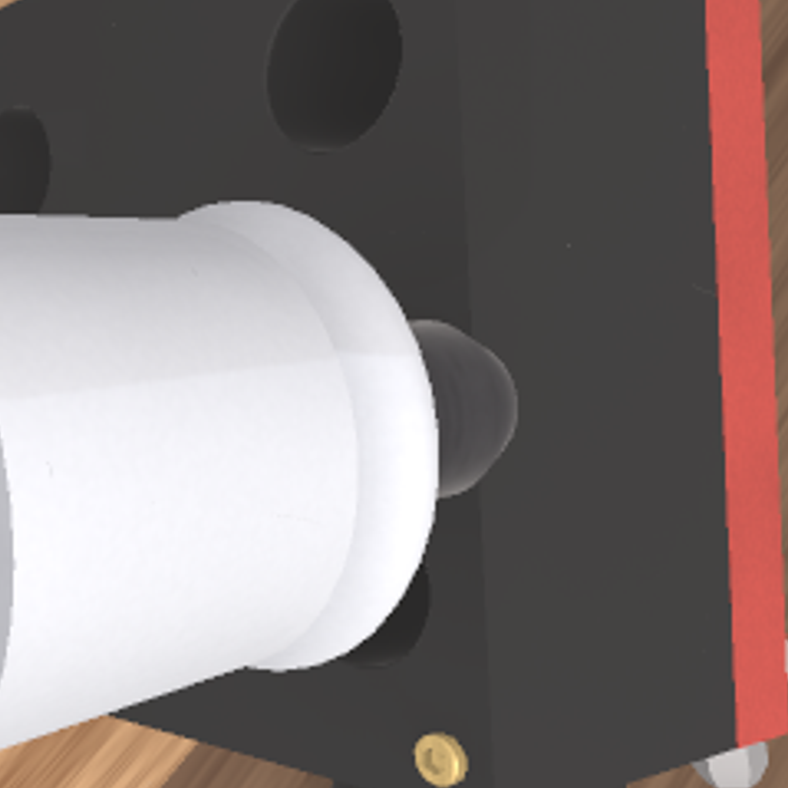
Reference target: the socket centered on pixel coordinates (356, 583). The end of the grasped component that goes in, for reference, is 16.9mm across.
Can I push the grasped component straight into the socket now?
Not yet. Swing the grasped component's back end 2.1 deg up in the image and 3.4 deg closer to the camera, pivoting on its tip. Shift the grasped component 17 mm down in the image and 18 mm farther from the camera. Then guide it straight in.
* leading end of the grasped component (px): (462, 404)
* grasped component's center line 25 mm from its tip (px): (262, 433)
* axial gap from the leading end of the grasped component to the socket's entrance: 1 mm
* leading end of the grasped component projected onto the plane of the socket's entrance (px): (471, 403)
